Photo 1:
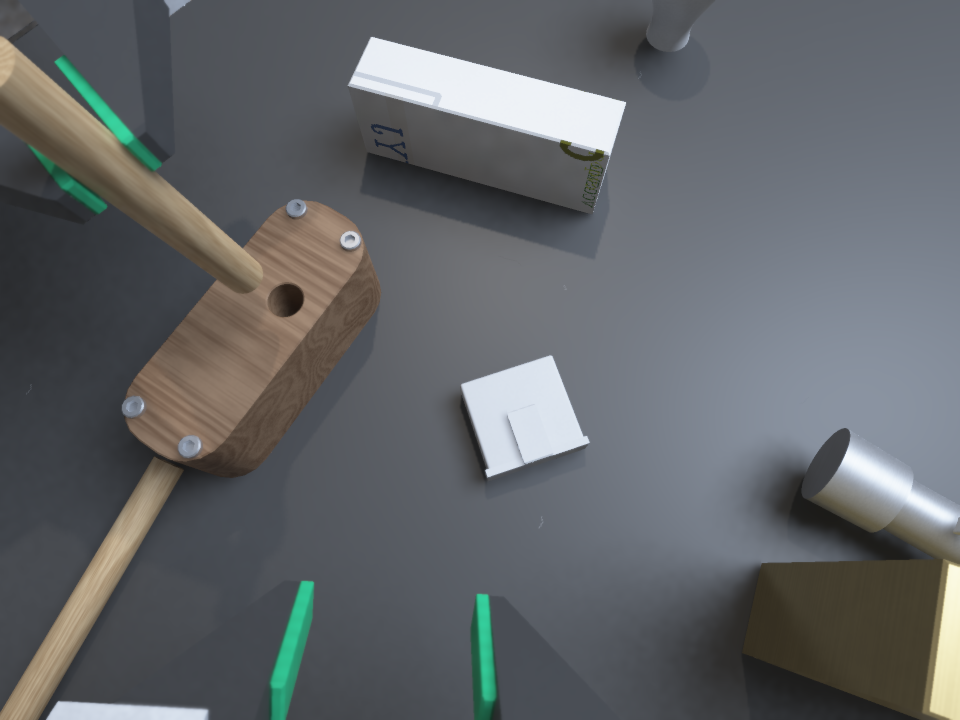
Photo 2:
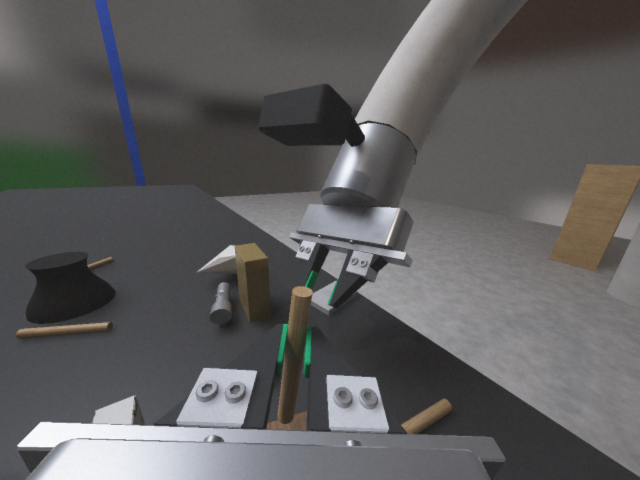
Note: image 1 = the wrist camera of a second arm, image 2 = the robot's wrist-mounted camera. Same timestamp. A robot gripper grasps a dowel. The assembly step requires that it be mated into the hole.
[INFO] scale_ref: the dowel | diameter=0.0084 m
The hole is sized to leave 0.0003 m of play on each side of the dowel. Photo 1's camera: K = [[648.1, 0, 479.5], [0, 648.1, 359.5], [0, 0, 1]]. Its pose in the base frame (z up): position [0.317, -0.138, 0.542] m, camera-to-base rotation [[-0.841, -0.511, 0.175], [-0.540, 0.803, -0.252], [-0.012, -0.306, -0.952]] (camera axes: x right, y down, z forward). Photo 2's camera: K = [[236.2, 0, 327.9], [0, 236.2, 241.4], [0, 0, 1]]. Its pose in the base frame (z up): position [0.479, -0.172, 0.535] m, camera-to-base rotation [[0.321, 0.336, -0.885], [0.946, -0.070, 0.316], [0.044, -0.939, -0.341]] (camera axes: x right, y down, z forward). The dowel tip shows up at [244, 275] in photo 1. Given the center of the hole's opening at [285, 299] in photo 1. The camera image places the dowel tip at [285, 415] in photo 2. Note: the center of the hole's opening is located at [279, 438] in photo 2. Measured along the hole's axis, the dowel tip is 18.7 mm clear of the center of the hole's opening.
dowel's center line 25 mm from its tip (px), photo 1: [187, 229]
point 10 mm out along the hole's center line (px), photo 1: [272, 283]
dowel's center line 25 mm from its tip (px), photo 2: [291, 377]
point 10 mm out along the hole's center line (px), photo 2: [278, 426]
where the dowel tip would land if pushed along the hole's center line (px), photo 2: [286, 439]
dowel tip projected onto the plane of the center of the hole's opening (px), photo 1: [271, 307]
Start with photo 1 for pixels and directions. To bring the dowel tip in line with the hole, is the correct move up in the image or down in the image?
up
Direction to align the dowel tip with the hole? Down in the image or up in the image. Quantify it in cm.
0.2 cm up
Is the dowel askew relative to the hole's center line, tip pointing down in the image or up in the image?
up
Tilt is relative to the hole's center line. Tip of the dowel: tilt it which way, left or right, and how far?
4° to the left
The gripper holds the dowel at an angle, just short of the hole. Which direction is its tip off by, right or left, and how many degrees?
Right, 4 degrees
